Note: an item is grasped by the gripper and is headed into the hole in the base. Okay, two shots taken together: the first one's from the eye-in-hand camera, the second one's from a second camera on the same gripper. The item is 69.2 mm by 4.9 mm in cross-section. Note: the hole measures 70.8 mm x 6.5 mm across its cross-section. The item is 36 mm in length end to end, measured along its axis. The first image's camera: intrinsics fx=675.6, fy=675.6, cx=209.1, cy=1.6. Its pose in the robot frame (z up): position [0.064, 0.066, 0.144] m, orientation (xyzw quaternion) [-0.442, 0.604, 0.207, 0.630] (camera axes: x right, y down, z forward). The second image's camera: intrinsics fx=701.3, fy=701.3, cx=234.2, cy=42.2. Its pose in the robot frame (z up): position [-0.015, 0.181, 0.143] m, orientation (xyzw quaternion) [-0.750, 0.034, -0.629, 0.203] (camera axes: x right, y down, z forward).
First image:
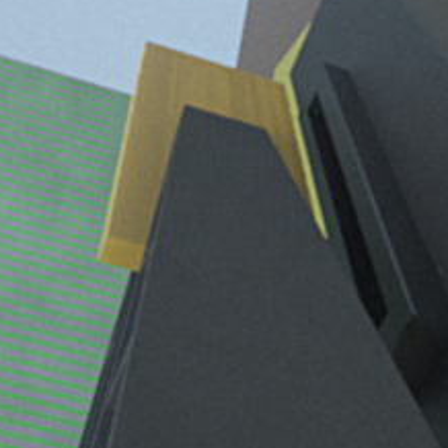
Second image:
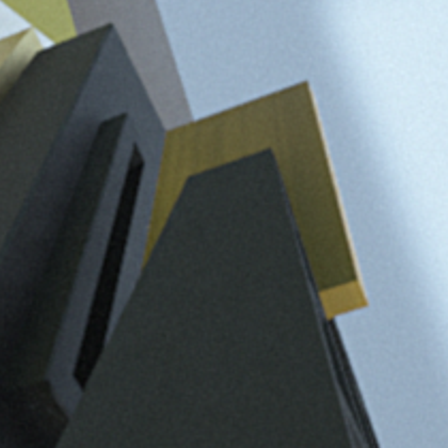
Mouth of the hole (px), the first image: (337,186)
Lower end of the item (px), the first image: (299,175)
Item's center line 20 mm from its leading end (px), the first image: (204,147)
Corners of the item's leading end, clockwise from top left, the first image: (284,83), (335,298), (322,321), (277,100)
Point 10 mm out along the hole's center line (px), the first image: (291,172)
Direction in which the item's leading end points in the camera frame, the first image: [0.94, 0.31, 0.12]
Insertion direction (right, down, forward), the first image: [0.94, 0.31, 0.12]
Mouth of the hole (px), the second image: (118,241)
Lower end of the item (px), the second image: (155,225)
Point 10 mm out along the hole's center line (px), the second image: (165,225)
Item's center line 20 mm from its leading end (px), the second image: (252,192)
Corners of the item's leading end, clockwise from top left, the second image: (165,130), (174,147), (138,378), (124,355)
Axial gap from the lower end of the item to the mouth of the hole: 8.0 mm
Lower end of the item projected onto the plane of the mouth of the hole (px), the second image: (117,239)
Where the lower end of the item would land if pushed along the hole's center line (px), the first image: (336,186)
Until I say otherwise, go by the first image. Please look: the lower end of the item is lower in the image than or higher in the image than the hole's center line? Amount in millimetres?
0.1 mm lower
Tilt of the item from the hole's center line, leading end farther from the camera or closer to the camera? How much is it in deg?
0°
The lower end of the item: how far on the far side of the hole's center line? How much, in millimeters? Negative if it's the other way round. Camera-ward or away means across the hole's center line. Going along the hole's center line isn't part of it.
0.6
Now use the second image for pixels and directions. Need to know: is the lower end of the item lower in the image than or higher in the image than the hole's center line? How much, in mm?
0.5 mm higher
